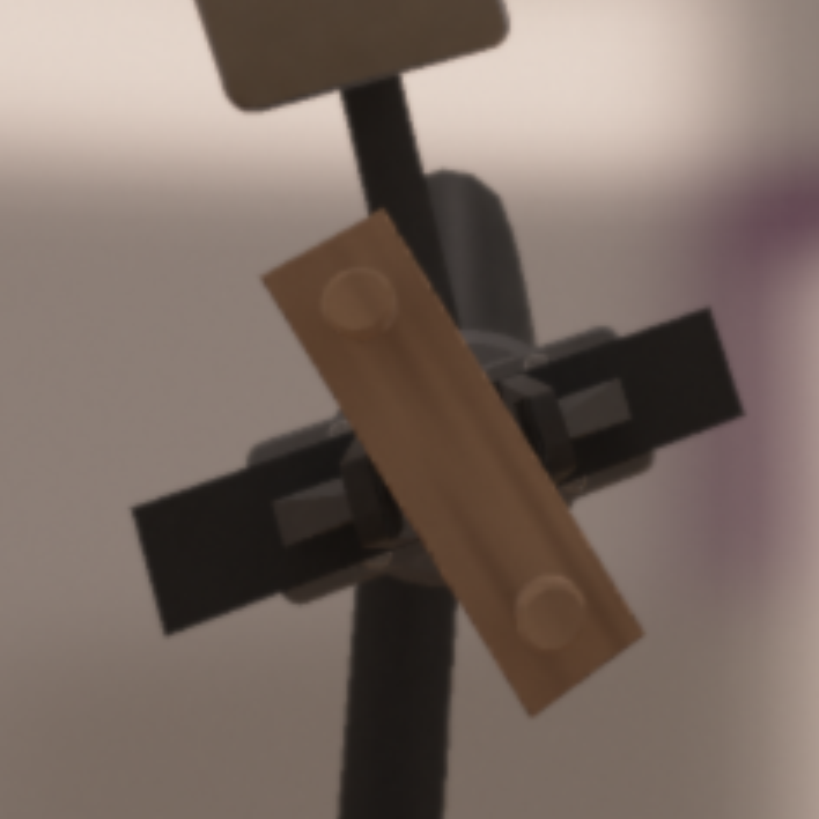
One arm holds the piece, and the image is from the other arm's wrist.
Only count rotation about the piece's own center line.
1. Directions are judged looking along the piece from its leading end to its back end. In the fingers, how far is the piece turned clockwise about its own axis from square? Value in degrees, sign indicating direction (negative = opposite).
-14
